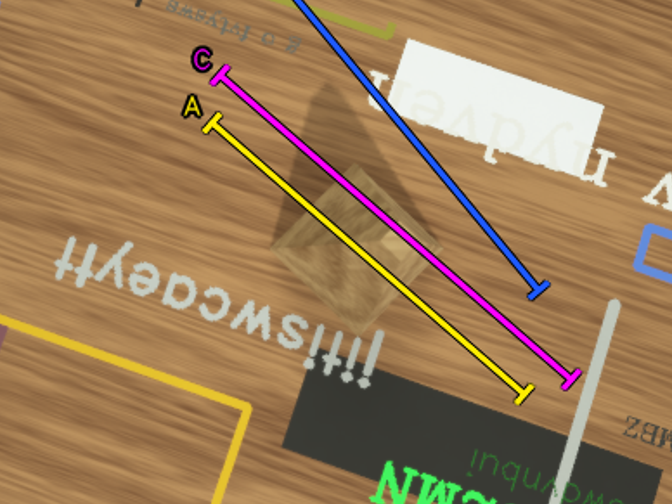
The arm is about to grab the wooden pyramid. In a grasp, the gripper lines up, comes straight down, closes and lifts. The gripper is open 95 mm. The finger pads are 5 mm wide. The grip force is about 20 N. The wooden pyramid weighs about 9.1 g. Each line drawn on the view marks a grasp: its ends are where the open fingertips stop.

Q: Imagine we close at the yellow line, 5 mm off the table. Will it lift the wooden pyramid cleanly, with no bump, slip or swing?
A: Yes.
